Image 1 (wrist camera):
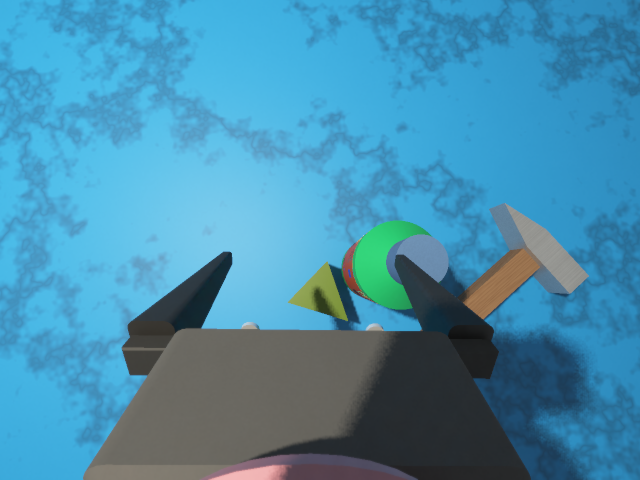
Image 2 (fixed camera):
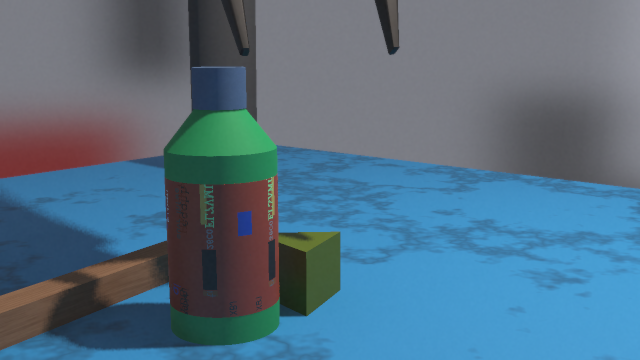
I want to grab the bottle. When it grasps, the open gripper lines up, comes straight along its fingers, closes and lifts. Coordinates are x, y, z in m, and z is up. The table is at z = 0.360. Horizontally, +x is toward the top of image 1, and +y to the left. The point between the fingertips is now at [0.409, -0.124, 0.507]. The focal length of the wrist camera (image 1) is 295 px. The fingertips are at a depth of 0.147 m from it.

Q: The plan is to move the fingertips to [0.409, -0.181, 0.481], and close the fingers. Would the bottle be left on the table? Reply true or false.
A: false

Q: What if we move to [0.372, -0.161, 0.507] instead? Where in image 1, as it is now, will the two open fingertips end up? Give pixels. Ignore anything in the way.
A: [307, 335] and [474, 336]

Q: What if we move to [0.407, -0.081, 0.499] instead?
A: [153, 262] and [310, 264]
